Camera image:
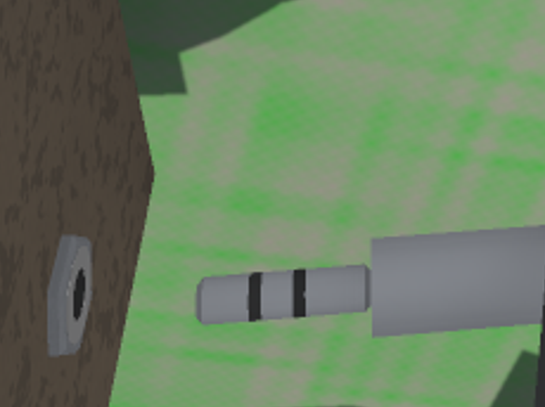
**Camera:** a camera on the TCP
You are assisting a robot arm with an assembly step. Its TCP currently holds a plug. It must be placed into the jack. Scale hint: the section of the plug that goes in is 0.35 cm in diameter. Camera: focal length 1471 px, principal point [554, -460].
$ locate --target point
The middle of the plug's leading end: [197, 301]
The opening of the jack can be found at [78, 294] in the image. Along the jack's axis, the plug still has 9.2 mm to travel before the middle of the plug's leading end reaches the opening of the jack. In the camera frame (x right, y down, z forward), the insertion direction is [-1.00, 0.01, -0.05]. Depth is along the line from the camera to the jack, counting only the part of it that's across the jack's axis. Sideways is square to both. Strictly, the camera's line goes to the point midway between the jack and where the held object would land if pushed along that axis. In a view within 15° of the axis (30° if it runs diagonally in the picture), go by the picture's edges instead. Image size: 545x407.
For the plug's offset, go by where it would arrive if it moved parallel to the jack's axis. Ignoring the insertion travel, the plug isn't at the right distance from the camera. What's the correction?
Bring it closer to the camera.
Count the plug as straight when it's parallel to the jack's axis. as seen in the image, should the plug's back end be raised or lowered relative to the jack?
it should be lowered.
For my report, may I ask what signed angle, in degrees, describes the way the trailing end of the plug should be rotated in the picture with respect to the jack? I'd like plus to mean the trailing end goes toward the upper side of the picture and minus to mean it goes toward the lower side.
-2°
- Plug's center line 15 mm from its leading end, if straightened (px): [383, 294]
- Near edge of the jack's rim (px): [72, 294]
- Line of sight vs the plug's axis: 83°
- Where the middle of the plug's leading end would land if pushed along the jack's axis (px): [81, 305]
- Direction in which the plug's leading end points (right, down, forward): [-0.99, 0.02, -0.12]
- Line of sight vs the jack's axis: 76°
